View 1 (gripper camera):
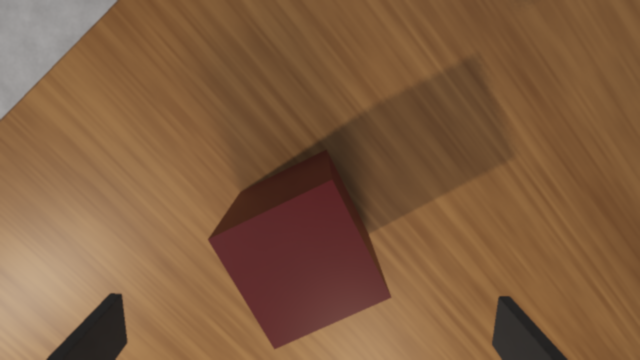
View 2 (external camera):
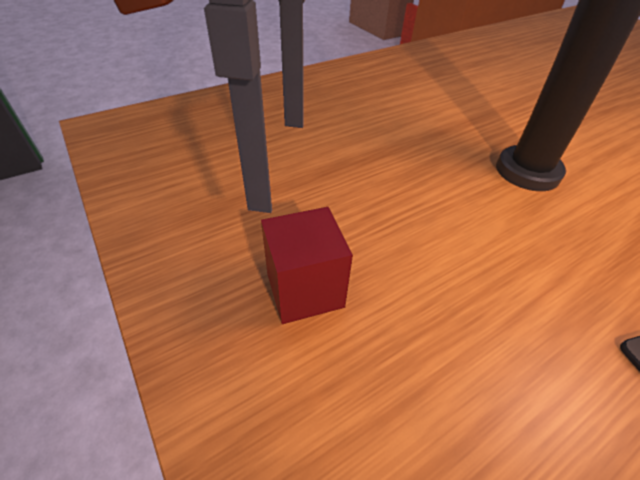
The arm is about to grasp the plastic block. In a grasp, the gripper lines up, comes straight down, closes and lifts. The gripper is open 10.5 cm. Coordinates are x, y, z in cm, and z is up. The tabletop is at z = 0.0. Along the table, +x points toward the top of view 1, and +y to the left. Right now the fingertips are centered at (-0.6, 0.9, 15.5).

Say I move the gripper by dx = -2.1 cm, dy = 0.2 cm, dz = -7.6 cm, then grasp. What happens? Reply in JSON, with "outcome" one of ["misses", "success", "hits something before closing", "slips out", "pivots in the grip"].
{"outcome": "success"}
